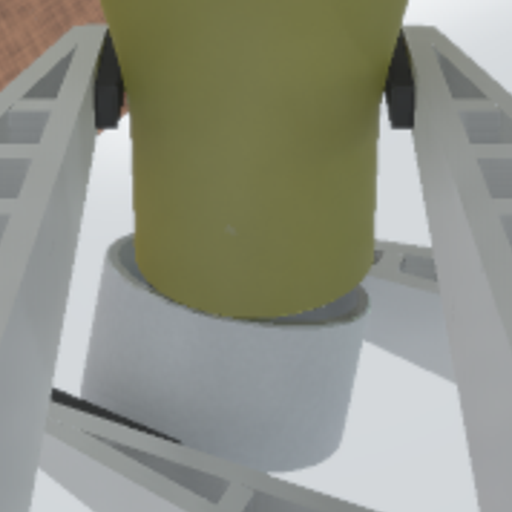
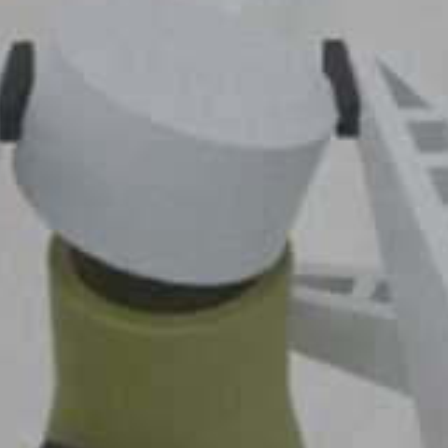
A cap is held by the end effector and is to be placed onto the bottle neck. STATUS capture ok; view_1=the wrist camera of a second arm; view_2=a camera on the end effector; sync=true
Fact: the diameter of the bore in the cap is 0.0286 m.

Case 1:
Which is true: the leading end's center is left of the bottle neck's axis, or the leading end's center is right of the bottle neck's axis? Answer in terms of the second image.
Left

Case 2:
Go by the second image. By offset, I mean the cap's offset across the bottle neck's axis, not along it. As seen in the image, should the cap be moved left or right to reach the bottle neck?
Right

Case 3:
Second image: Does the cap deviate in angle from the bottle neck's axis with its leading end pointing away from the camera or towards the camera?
Towards

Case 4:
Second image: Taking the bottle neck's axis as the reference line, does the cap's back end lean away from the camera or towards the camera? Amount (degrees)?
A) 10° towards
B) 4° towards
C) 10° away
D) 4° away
D

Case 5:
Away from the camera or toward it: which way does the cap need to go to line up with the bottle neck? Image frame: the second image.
toward

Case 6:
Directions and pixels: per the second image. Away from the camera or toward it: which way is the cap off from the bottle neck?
away

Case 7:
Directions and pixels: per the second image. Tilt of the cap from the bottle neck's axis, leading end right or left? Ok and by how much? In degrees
18° left

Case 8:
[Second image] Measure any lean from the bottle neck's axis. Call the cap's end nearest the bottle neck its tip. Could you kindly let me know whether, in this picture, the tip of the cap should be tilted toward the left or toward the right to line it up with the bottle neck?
The tip should be tilted toward the right.
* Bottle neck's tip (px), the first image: (254,250)
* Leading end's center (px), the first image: (238,273)
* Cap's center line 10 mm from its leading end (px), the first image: (222,352)
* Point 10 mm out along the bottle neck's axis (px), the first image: (254,323)
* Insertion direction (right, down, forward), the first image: [0.00, -0.92, -0.40]
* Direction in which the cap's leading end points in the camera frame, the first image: [0.19, -0.97, -0.14]
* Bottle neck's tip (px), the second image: (170,245)
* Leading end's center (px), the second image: (150,192)
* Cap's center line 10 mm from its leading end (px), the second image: (178,117)
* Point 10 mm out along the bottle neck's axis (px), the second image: (169,172)
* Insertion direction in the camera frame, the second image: [0.00, 0.88, 0.47]
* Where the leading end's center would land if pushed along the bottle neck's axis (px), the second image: (151,229)
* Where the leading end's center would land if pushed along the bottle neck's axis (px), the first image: (238,236)
